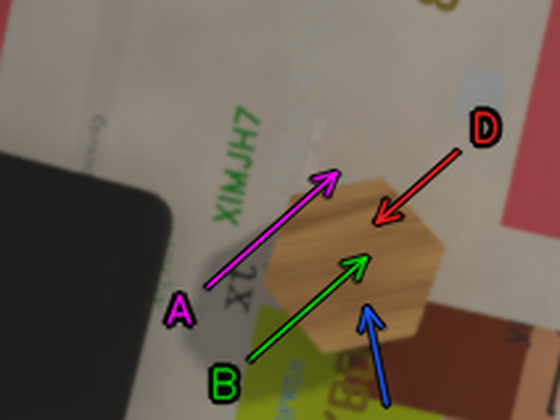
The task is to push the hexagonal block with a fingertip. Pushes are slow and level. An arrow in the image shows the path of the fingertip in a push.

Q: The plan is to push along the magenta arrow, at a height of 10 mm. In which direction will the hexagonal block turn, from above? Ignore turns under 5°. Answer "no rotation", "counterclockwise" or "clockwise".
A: clockwise
